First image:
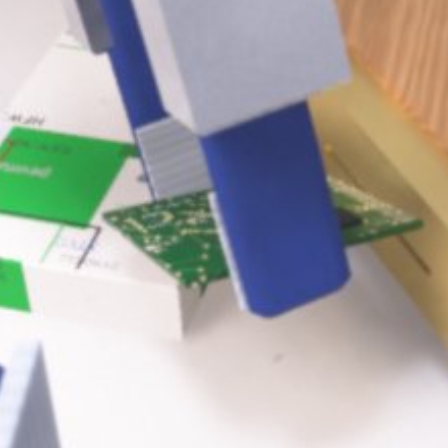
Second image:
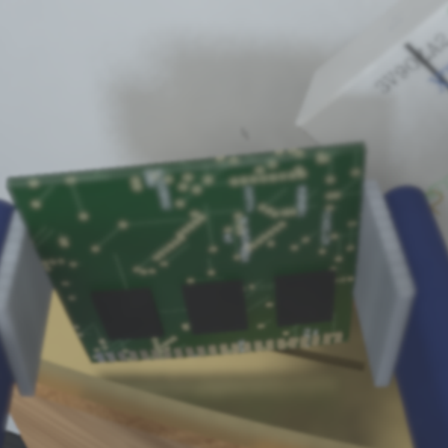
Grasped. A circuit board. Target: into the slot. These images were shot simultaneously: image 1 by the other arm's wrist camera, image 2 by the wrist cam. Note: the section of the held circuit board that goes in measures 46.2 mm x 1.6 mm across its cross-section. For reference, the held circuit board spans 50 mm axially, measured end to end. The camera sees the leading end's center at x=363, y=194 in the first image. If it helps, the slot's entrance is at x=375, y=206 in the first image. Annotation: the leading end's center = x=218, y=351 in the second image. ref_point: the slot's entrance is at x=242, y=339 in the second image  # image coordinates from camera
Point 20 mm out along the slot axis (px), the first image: x=290, y=233
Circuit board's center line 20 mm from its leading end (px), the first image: x=278, y=215
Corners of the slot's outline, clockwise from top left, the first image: x=326, y=143, x=430, y=270, x=429, y=277, x=326, y=150
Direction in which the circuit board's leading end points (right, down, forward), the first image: [0.89, -0.20, 0.42]
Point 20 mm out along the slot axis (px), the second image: x=241, y=271
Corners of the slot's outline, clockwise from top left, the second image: x=129, y=306, x=365, y=362, x=363, y=371, x=125, y=314
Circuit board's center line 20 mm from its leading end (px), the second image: x=207, y=292
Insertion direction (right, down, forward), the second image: [0.07, 0.80, 0.59]
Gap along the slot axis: 4 mm
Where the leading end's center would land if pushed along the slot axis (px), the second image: x=219, y=364
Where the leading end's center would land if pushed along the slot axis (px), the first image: x=381, y=189

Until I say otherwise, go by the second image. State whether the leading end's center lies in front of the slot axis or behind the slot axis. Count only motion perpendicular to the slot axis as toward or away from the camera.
In front

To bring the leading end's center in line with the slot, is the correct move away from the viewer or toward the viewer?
Away

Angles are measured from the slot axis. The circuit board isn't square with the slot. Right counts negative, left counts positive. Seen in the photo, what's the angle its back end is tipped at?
3°

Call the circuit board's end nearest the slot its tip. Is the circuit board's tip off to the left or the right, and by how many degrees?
The right, 3°

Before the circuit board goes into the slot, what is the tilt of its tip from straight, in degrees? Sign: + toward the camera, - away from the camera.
-6°

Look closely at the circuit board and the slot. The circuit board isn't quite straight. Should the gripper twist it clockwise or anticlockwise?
clockwise

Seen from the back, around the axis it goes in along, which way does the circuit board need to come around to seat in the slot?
Clockwise
